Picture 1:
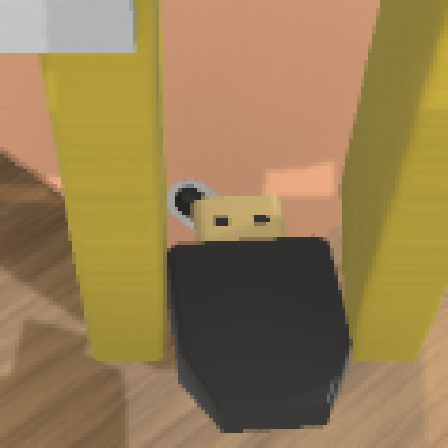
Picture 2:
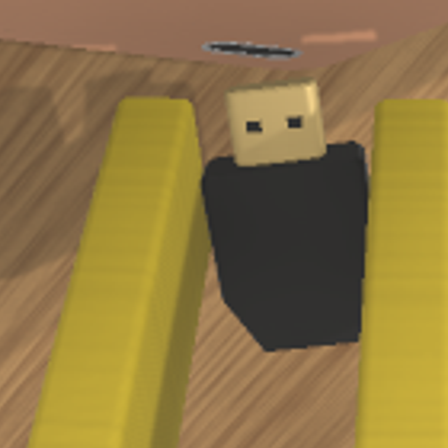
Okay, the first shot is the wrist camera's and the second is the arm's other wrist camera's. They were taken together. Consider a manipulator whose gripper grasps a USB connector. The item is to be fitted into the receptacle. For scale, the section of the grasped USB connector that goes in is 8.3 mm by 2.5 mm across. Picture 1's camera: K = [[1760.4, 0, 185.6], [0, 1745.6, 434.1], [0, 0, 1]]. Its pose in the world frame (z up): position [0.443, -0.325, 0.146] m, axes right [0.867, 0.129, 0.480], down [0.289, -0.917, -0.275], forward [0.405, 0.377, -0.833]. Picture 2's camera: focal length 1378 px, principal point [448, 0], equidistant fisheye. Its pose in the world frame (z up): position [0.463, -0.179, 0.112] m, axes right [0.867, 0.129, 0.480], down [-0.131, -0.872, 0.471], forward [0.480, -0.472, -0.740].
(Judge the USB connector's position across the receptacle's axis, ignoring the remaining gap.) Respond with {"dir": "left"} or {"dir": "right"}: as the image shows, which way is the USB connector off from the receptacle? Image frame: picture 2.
{"dir": "right"}
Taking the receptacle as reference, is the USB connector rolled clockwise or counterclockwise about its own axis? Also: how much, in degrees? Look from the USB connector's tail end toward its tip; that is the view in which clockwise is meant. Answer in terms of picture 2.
Counterclockwise, 36.7°
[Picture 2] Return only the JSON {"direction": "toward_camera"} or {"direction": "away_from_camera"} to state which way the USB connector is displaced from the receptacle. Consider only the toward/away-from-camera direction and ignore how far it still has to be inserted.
{"direction": "toward_camera"}
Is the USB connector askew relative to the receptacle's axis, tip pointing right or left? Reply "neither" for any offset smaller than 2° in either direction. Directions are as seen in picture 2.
Left
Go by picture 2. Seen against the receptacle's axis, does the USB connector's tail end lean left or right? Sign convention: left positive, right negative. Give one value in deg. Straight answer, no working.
-7.8
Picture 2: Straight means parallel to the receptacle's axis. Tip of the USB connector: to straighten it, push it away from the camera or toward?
Away
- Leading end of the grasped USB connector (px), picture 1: [235, 203]
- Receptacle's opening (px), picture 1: [212, 217]
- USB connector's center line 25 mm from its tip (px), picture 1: [275, 415]
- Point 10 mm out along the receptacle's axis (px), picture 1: [219, 250]
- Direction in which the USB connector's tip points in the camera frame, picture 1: [-0.12, -0.79, 0.60]
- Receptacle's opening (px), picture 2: [252, 50]
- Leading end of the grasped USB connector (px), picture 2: [269, 84]
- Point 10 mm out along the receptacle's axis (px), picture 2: [254, 159]
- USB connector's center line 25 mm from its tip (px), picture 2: [312, 336]
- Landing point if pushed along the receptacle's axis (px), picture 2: [268, 43]
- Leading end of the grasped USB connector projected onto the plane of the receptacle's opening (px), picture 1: [232, 192]
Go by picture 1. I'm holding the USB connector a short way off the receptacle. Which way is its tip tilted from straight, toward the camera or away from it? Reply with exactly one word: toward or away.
toward
